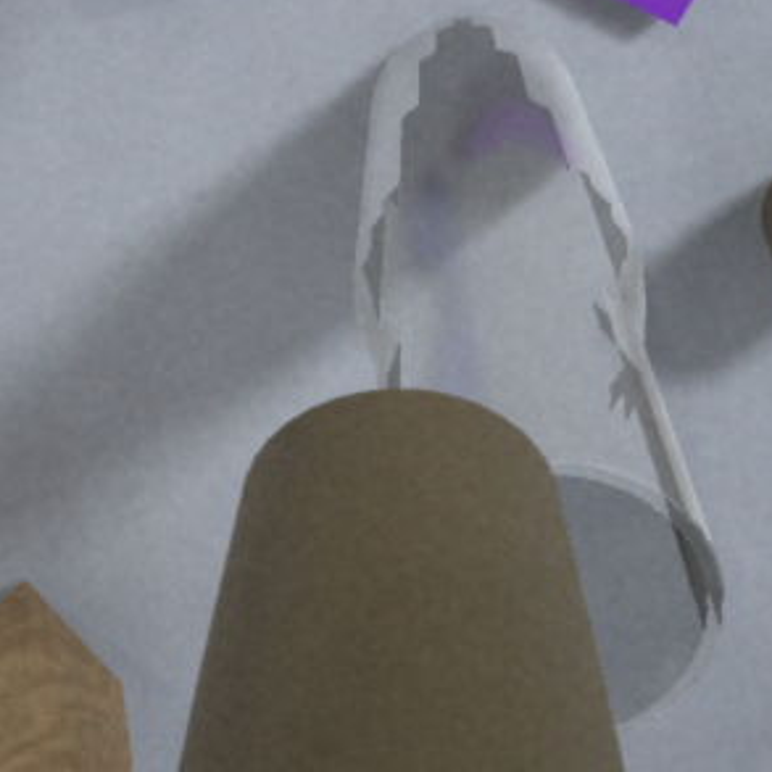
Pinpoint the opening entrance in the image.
(542, 613)
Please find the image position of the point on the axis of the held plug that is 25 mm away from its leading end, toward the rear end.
(400, 744)
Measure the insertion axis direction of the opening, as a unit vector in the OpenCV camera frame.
[0.03, -0.34, 0.94]
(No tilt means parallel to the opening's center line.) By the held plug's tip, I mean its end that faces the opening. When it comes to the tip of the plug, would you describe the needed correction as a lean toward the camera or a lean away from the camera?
Away
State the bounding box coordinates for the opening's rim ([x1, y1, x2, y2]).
[379, 475, 707, 739]
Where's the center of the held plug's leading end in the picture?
(399, 512)
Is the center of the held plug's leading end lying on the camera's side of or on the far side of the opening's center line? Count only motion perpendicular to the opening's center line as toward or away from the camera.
camera's side
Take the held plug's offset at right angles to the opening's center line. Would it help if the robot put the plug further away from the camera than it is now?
Yes
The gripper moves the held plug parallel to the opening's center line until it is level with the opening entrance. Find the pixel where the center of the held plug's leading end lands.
(400, 482)
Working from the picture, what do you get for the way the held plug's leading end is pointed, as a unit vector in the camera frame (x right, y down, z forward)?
[0.01, -0.48, 0.88]
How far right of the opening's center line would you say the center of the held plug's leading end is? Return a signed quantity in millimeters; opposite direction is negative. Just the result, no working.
-13.7
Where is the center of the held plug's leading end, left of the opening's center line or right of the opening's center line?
left
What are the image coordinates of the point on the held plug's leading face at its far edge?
(410, 621)
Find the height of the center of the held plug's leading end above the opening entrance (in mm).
4.8 mm
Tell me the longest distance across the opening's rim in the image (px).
328 px
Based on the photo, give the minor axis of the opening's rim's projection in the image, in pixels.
264 px
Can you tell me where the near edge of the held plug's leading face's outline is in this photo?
(386, 388)
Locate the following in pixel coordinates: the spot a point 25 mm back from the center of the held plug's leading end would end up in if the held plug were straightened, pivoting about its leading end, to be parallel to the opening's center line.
(395, 709)
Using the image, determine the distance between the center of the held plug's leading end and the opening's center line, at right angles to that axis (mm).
22.0 mm
